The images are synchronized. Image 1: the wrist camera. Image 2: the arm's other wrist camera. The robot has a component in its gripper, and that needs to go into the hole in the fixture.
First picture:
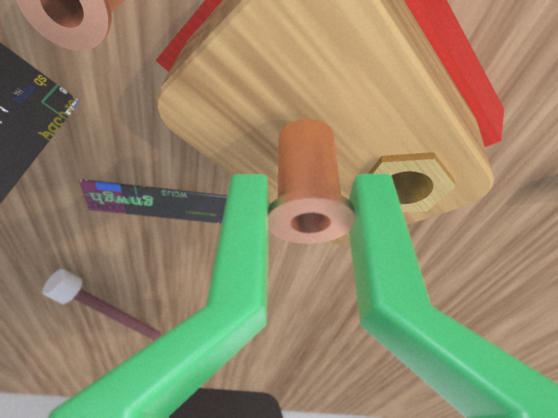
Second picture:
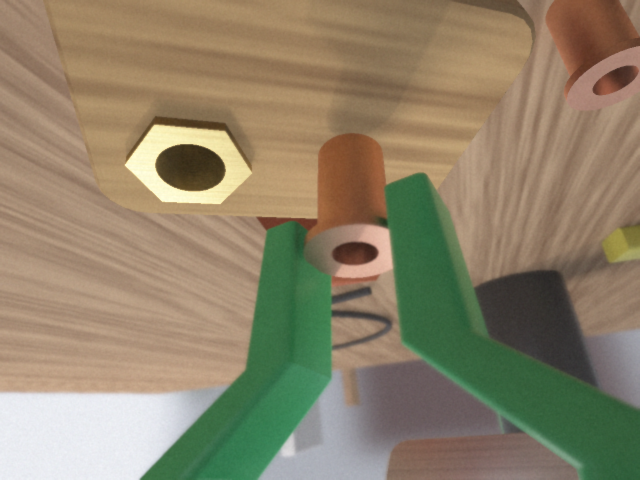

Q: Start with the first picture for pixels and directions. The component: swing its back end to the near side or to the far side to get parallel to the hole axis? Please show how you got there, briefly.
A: Leading end at (306, 140)
20 mm back along its center line: (309, 212)
If it were straight, that would be at (296, 208)
The difference has a component of 5.4 px to the far side
At about 3.05 px/mm, that's 5.4 / 3.05 = 1.8 mm
Its back end leans asin(1.8 / 20) = 5° that way, so its leading end points to the near side
Answer: Near side
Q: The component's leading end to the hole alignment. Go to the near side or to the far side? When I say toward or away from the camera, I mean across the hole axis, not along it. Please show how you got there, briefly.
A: The first picture: leading end at (306, 140), hole at (406, 188)
The second picture: leading end at (350, 157), hole at (191, 169)
Let g be the gap along the axis, d the offset away from the first picture's camera, and s the offset to the right in the first picture
s ≈ -24.3 mm
In the first picture it looks -13.7 mm out along the axis: 0.77 g + 0.63 d + 0.1 s = -13.7
In the second picture it looks -5.1 mm out along the axis: 0.72 g - 0.36 d + 0.59 s = -5.1
Solving: g = 2.4 mm, d = -20.8 mm
Answer: Far side
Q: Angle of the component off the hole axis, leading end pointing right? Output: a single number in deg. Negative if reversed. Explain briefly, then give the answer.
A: Leading end at (306, 140)
20 mm back along its center line: (309, 212)
If it were straight, that would be at (296, 208)
The difference has a component of 12.0 px right
At about 4.93 px/mm, that's 12.0 / 4.93 = 2.4 mm
Its back end leans asin(2.4 / 20) = 7° that way, so its leading end points left
Answer: -7
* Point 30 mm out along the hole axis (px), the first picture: (416, 293)
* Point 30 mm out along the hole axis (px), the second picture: (185, 305)
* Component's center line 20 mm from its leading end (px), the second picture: (354, 241)
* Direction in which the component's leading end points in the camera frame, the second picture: [0.00, -0.84, 0.54]
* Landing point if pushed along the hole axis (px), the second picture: (347, 149)
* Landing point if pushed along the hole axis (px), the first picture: (307, 132)
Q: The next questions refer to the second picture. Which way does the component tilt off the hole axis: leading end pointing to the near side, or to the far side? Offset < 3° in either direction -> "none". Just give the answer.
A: none
